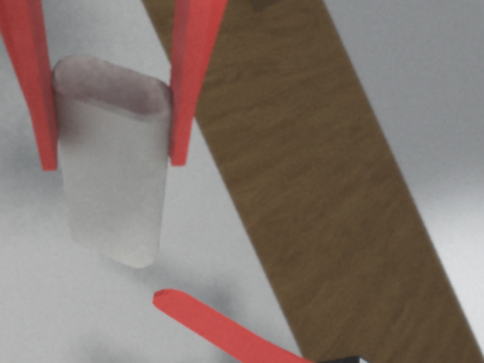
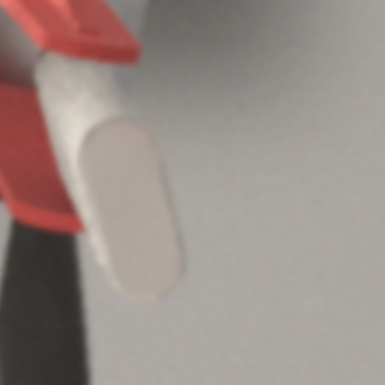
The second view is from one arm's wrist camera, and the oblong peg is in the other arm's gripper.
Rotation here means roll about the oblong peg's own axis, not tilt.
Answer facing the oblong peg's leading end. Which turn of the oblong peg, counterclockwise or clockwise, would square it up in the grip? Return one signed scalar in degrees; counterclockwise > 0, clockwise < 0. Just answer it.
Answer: -25.7
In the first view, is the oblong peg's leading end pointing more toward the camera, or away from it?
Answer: Away
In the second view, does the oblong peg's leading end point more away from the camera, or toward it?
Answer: Toward
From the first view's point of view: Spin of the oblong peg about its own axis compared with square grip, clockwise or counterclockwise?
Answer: Clockwise
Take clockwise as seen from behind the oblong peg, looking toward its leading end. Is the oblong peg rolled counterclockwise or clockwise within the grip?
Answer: Clockwise
